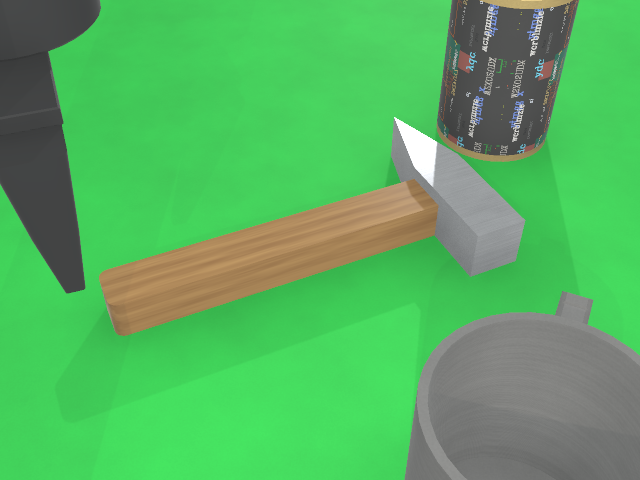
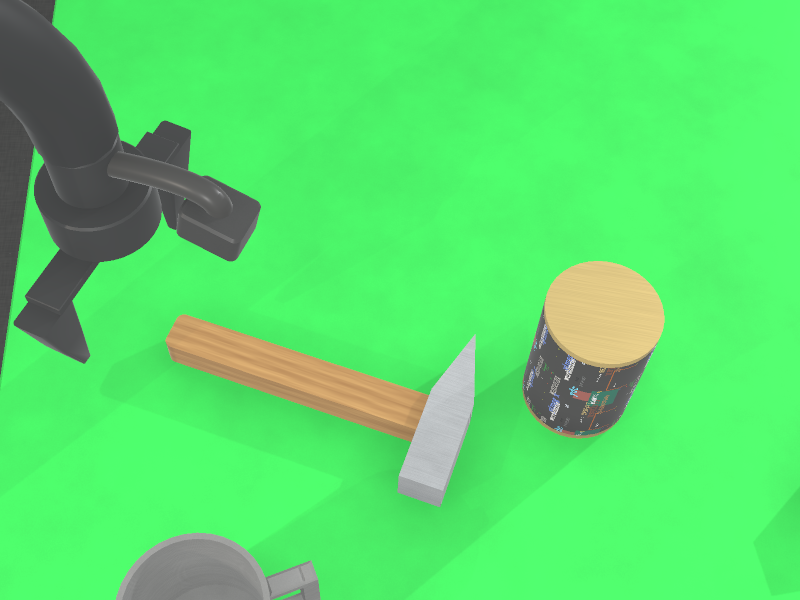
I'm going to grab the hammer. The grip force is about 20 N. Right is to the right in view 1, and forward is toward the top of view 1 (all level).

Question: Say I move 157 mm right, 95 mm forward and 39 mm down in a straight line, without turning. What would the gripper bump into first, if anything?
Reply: Nothing
